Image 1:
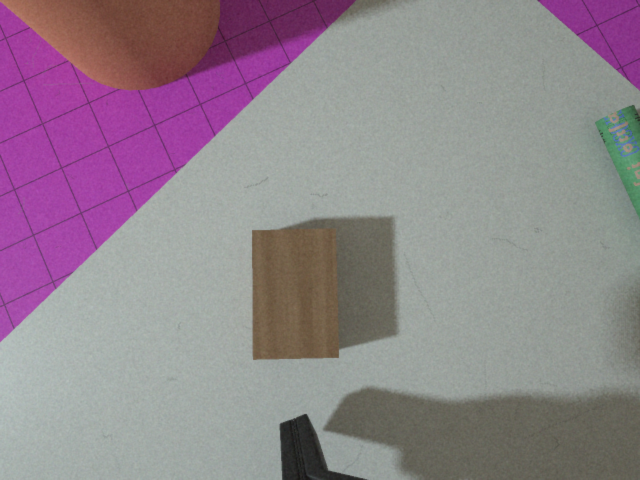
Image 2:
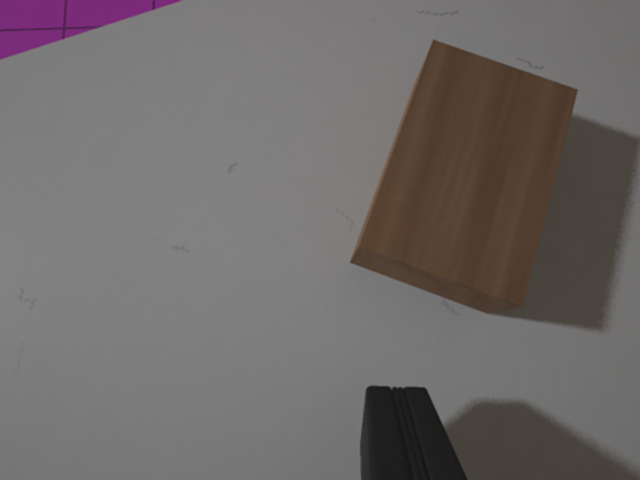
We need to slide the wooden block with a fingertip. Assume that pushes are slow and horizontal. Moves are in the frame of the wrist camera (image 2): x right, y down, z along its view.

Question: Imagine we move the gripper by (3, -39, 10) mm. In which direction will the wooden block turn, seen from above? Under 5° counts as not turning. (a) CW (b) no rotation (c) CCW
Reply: a

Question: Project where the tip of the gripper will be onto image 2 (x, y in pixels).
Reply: (400, 226)

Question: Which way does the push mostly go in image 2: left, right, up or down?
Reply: up

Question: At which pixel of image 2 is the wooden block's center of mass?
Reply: (460, 178)

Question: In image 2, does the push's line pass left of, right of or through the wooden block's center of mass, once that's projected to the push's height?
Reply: Left of it

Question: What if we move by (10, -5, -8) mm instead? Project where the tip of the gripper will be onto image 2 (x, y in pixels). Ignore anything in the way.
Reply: (453, 408)

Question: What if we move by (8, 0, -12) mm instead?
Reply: (447, 444)
